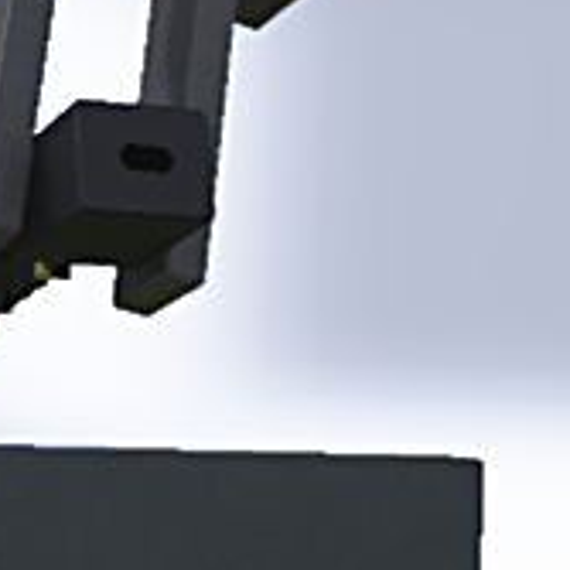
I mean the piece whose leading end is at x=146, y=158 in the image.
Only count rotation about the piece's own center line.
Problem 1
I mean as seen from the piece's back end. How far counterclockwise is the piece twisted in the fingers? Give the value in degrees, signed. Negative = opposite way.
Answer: -12
